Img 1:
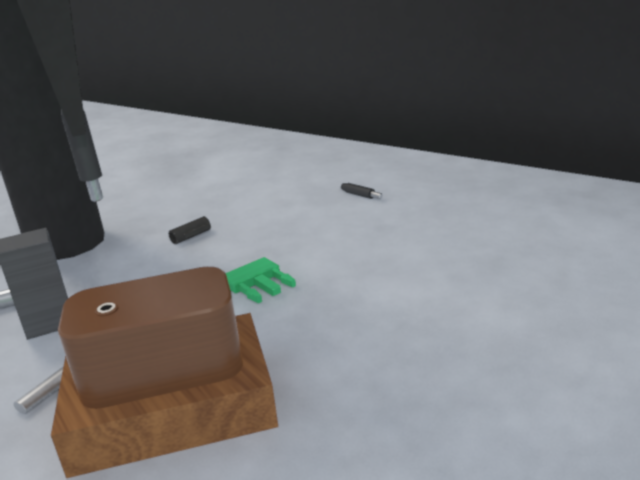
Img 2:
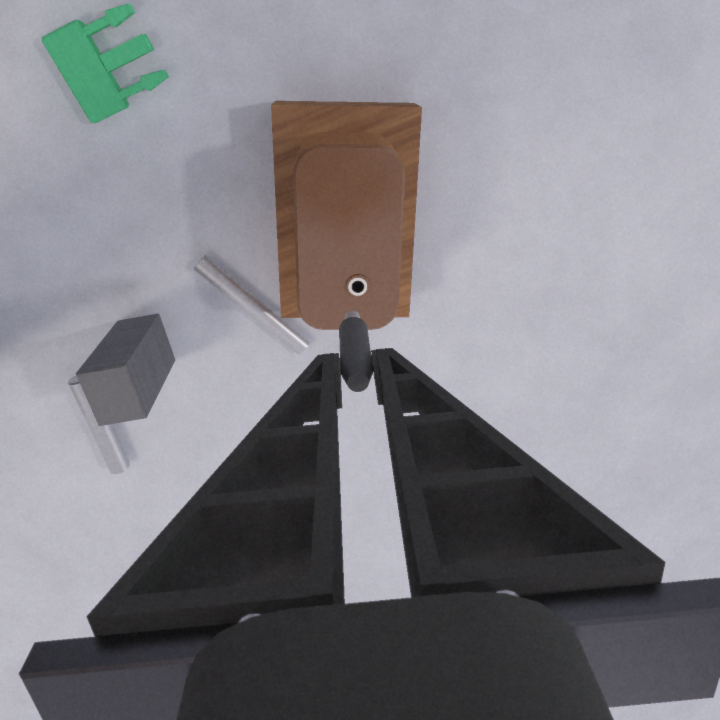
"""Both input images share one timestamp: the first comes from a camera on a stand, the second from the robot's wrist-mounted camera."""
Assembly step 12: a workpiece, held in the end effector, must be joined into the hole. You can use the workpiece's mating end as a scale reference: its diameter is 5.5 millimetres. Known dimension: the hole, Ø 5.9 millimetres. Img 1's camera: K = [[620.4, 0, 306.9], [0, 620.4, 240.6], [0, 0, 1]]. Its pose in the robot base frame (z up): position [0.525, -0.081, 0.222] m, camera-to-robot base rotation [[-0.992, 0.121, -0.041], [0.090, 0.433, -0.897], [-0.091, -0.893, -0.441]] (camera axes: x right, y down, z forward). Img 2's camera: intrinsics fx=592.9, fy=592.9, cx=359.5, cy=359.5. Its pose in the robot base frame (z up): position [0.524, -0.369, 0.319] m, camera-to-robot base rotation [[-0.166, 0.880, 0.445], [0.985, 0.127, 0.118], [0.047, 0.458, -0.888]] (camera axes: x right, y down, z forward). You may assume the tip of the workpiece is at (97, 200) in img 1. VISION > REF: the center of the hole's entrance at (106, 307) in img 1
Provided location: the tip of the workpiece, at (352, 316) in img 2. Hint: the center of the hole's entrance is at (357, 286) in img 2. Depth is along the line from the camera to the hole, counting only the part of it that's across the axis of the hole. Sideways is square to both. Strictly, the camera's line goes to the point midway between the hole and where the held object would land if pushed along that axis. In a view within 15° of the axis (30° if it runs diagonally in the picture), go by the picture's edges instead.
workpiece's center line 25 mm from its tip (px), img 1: (82, 147)
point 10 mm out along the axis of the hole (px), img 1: (101, 289)
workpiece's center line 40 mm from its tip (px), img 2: (357, 371)
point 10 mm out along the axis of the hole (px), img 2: (358, 294)
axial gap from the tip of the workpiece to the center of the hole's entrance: 52.8 mm
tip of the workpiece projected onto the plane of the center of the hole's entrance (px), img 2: (347, 269)
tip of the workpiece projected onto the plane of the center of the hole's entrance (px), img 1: (123, 299)
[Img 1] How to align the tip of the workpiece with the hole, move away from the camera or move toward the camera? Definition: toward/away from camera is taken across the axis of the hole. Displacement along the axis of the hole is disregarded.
toward
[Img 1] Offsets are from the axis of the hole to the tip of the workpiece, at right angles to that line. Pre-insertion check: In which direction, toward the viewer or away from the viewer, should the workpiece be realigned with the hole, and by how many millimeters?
Toward the viewer, 3.2 mm
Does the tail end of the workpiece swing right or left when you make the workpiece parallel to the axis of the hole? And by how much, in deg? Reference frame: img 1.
right, 1 deg
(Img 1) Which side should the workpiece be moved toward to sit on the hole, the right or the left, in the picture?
left
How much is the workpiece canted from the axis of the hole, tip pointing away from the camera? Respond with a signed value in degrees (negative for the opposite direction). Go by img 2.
-1
